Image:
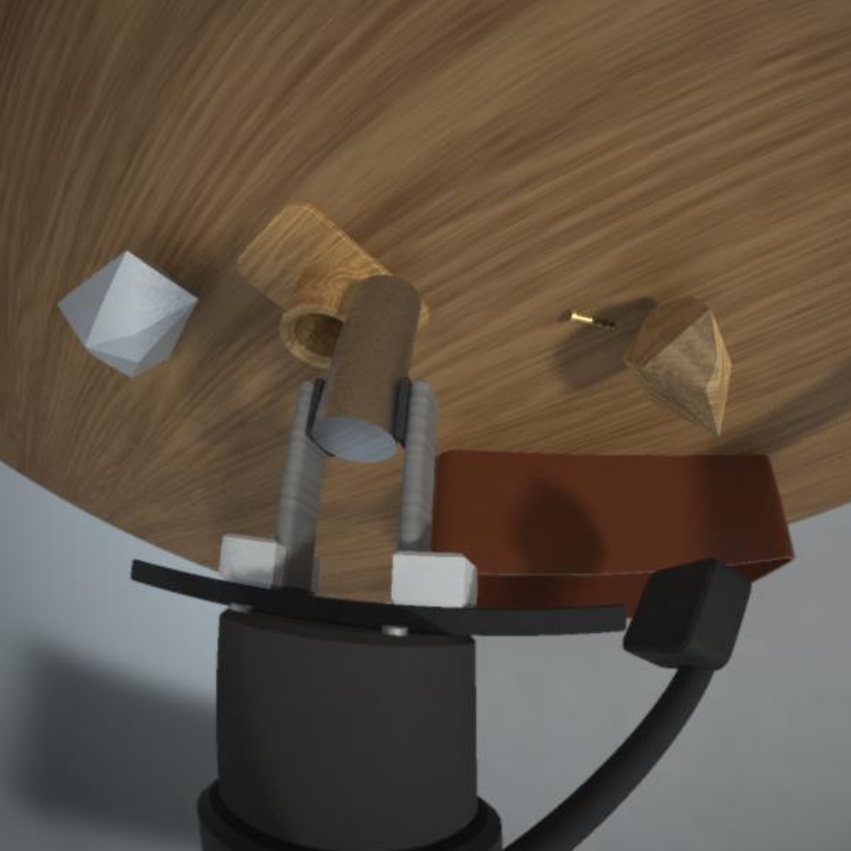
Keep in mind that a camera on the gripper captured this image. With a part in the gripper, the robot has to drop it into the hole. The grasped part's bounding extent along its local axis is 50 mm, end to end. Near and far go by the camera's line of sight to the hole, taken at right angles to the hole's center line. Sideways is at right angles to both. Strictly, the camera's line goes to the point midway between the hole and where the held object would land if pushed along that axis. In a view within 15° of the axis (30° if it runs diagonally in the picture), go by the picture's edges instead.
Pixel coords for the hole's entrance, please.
[323, 340]
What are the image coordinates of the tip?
[387, 301]
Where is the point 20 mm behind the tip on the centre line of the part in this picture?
[374, 350]
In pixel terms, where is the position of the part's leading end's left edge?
[354, 291]
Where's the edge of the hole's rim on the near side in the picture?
[328, 319]
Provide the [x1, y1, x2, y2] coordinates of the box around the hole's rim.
[292, 317, 354, 361]
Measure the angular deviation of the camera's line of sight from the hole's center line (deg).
52
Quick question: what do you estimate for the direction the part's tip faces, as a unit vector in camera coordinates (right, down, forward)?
[-0.01, -0.77, 0.64]
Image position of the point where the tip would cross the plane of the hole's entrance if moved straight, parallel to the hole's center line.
[389, 293]
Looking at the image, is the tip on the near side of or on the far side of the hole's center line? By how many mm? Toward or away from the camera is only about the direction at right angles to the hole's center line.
33 mm to the near side
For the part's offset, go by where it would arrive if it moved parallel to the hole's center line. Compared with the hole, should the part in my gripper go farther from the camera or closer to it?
It should go farther from the camera.
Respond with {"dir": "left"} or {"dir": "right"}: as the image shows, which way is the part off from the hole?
{"dir": "right"}
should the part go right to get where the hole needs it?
no
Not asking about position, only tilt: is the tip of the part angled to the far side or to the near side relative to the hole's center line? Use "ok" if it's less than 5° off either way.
ok
